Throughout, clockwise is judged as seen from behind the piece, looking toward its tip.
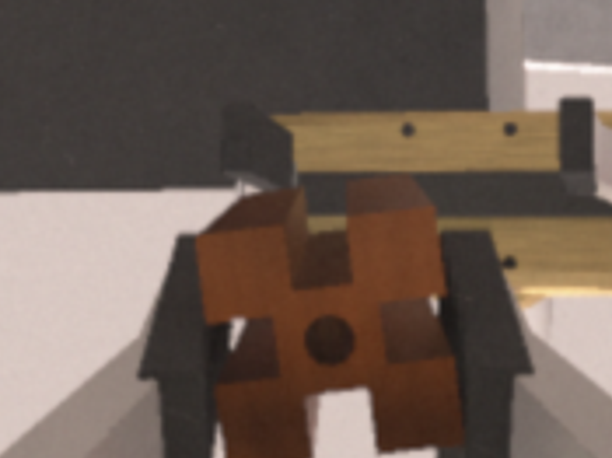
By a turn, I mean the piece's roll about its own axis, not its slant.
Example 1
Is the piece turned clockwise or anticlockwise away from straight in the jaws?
anticlockwise
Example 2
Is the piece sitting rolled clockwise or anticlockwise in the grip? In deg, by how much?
7° anticlockwise
